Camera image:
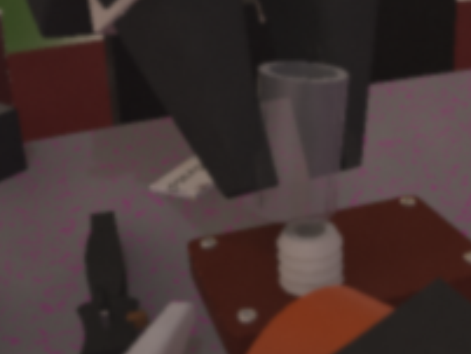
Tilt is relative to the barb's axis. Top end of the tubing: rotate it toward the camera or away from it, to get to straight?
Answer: Toward
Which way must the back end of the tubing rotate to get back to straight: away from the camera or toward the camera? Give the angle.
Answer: Toward the camera, 4°
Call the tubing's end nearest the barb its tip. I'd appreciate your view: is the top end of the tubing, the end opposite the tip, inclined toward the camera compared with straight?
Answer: No
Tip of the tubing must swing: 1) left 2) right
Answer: 2
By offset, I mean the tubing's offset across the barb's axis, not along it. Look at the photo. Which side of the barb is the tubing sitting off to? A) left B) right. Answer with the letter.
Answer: A
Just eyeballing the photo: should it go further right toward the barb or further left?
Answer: It should go further right.
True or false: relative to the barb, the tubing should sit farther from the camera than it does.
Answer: False
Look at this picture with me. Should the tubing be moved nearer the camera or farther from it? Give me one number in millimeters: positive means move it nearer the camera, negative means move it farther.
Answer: +3.8 mm
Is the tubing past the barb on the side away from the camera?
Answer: Yes
